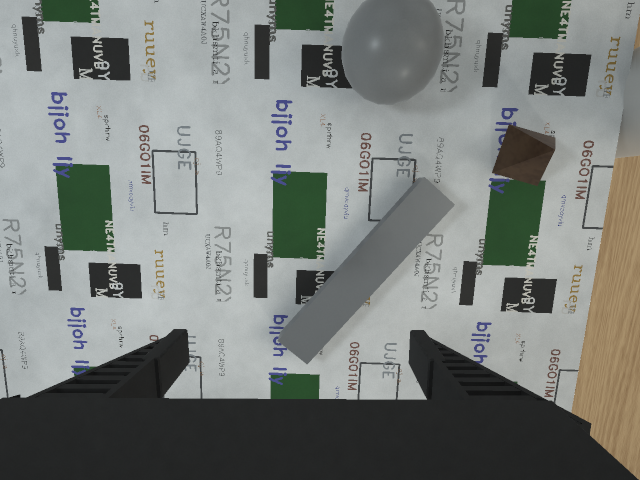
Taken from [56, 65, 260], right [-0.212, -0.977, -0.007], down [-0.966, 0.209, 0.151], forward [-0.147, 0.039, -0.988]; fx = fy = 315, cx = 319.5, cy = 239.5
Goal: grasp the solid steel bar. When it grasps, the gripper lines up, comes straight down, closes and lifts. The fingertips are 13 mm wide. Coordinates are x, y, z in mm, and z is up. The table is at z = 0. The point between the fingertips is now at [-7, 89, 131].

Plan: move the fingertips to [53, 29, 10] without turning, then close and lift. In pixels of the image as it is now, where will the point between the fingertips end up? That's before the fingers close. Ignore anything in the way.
[367, 185]

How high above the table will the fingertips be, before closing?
10 mm

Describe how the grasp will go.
A finger hits the solid steel bar on the way in.
